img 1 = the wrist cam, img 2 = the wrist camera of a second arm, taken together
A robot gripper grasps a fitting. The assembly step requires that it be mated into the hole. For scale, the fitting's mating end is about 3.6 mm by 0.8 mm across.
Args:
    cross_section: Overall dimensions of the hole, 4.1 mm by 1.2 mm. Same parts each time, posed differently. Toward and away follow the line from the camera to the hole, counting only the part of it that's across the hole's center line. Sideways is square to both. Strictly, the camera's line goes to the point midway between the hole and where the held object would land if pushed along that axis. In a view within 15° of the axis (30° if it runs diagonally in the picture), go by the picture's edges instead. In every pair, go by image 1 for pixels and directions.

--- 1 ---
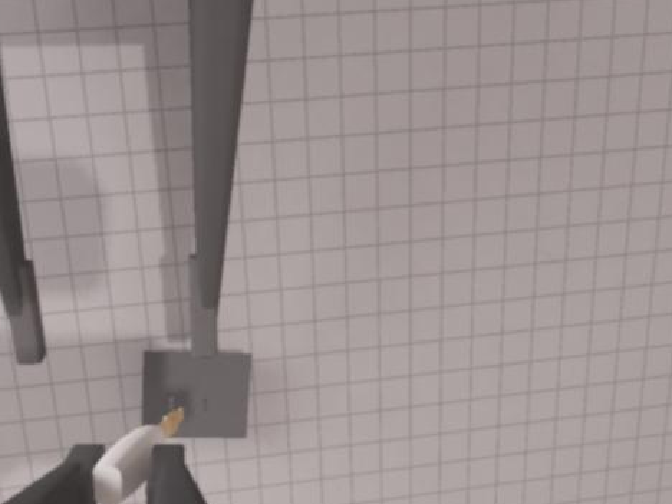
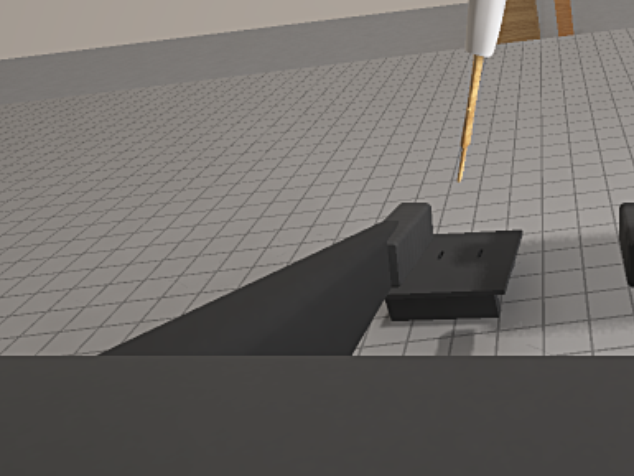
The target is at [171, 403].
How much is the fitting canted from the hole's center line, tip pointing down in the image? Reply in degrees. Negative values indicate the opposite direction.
-2
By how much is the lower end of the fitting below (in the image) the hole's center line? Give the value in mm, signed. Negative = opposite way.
-1.2
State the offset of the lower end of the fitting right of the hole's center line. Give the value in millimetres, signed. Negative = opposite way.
+0.7
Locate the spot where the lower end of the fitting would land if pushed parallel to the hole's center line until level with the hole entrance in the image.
[173, 400]

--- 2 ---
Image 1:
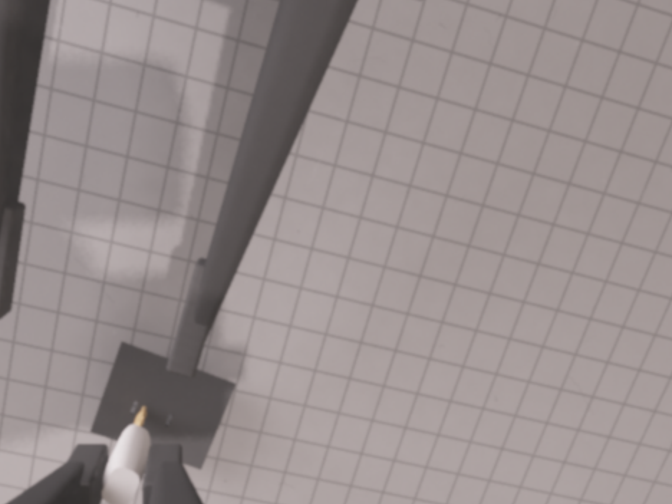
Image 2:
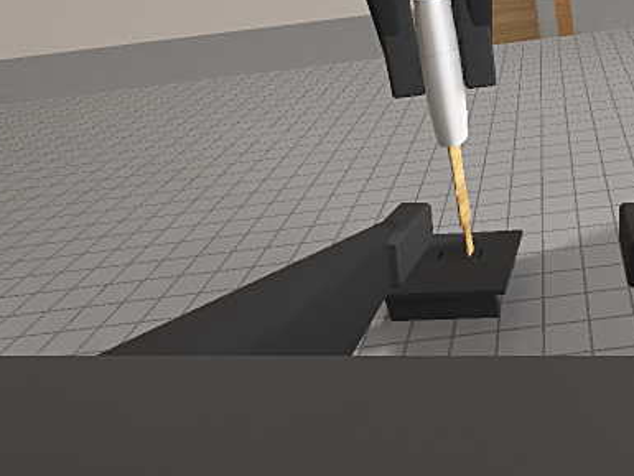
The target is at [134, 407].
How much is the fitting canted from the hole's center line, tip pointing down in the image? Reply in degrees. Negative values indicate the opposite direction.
+1
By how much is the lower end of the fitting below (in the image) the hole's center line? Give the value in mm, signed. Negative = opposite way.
+1.1
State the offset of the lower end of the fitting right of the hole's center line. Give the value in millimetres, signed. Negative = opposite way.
+2.5
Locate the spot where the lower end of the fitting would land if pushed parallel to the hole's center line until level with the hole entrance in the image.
[142, 411]

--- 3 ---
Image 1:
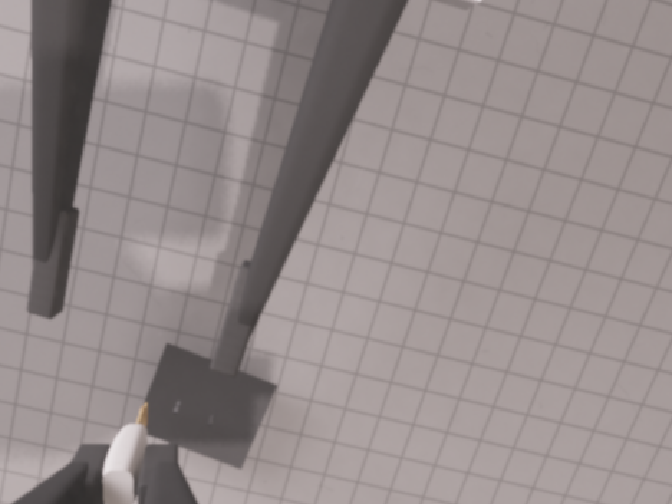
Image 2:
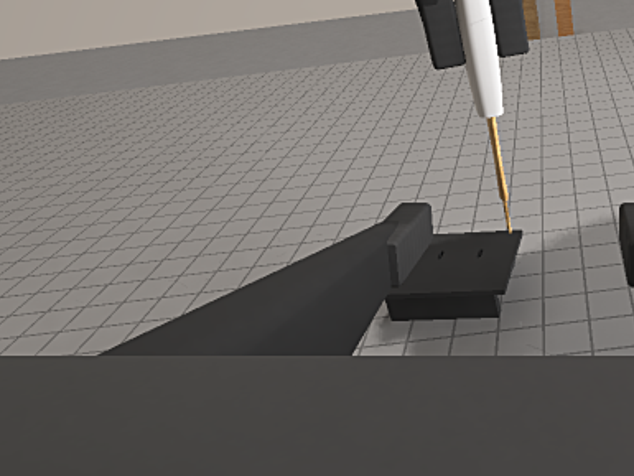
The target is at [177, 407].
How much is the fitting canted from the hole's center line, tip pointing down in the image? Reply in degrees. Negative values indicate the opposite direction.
-1
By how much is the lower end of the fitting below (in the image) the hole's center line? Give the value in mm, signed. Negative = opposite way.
-0.9
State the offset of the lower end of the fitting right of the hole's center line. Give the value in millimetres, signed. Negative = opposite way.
-9.2
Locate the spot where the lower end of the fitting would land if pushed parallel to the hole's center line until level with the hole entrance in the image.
[147, 404]

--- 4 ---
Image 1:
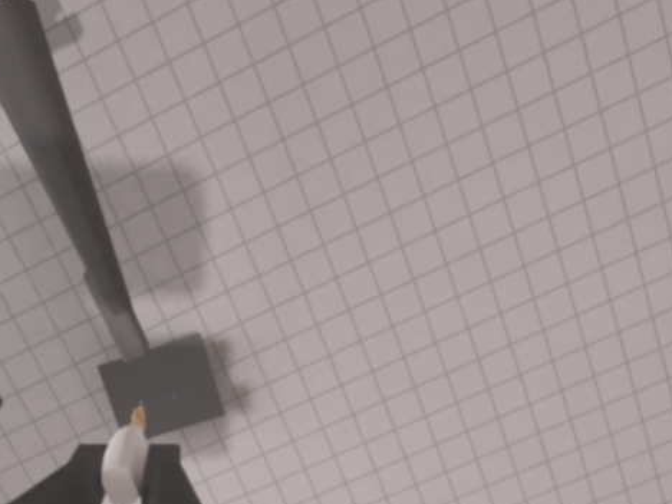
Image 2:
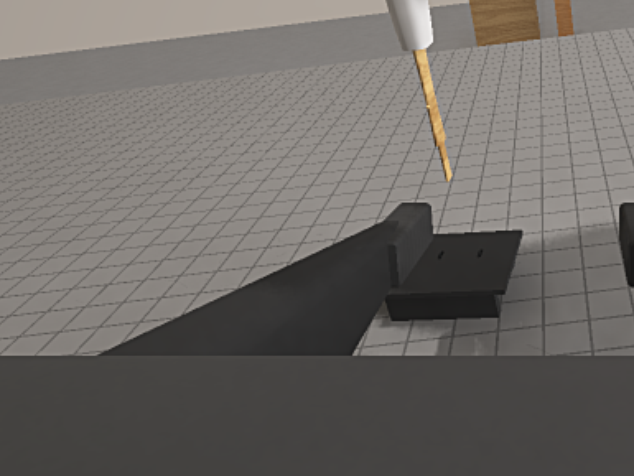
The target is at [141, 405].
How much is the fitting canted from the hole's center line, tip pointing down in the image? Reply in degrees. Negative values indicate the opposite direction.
0
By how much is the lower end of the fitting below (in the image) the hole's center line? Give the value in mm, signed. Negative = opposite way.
-3.6
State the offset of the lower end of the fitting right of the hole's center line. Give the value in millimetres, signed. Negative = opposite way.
+1.7
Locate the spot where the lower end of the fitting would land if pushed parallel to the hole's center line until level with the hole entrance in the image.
[146, 395]

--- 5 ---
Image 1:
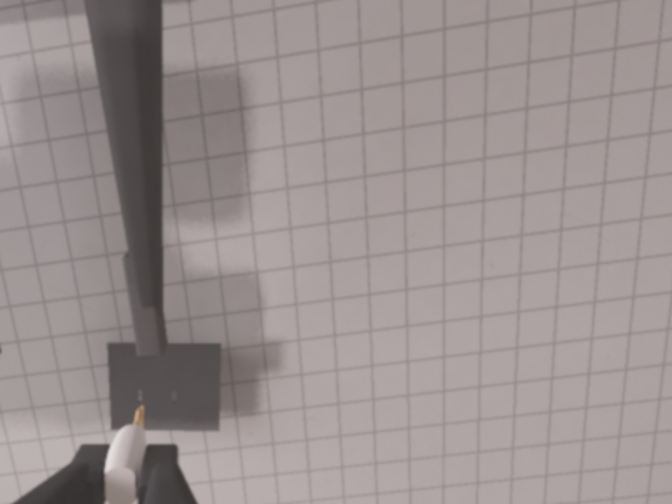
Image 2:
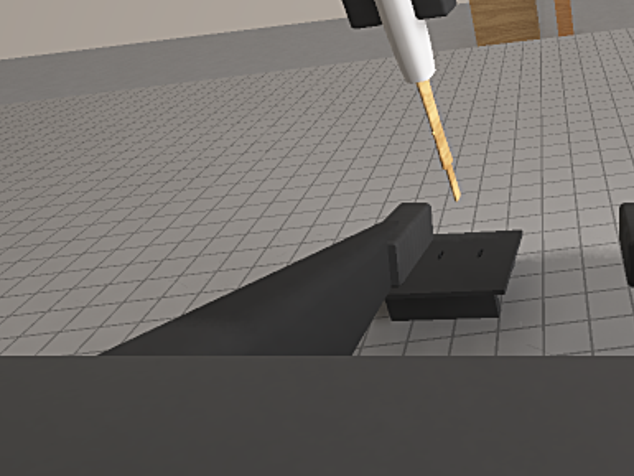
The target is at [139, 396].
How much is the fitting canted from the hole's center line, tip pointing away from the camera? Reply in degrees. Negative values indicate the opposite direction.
+4
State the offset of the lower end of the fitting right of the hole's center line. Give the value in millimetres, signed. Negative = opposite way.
+2.5
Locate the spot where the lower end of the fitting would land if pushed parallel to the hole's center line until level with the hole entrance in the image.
[147, 396]
